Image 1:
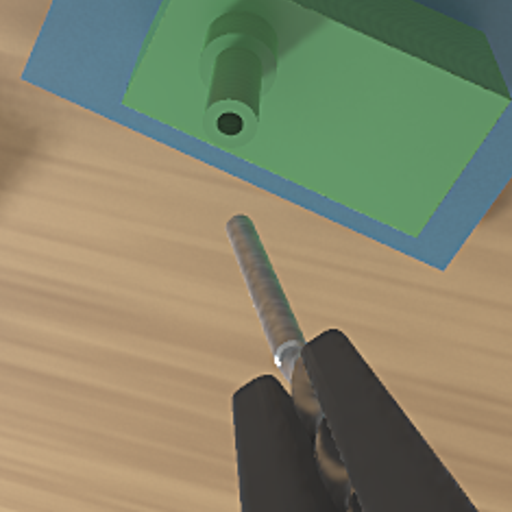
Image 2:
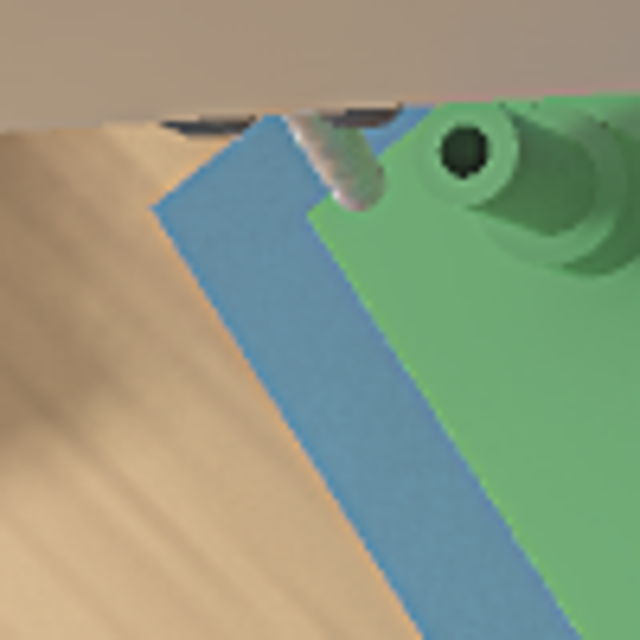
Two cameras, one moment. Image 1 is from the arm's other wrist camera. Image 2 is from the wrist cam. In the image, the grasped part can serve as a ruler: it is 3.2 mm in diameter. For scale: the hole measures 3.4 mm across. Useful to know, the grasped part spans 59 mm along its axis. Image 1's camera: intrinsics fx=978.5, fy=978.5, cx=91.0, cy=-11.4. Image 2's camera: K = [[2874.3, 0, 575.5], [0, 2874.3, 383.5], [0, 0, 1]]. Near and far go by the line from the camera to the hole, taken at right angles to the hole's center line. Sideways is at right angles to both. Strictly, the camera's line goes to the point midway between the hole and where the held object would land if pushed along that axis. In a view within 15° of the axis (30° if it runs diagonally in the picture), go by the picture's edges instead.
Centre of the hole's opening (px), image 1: (230, 123)
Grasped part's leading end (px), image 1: (239, 226)
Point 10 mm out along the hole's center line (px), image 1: (224, 166)
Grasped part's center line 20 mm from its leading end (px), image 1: (277, 318)
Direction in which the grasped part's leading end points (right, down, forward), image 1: [-0.03, -0.19, 0.98]
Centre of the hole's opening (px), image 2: (464, 151)
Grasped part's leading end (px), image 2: (359, 184)
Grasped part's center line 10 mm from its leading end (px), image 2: (339, 150)
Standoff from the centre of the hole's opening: 1.65 cm
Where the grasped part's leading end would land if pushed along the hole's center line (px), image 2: (464, 219)
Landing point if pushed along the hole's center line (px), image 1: (246, 150)

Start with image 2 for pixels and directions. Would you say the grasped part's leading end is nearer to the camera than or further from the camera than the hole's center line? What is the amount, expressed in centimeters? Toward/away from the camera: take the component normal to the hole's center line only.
Nearer, 0.15 cm

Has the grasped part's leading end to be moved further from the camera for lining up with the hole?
Yes

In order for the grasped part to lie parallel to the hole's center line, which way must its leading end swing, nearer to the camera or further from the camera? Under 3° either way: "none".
Nearer

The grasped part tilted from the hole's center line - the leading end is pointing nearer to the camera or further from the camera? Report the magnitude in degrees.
Further, 15.0°

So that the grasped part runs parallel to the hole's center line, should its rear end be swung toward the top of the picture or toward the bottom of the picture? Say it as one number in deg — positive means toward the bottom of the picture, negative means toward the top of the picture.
+8.4

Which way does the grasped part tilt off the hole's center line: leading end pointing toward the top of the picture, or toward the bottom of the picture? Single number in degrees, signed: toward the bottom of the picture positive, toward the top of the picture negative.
+8.4
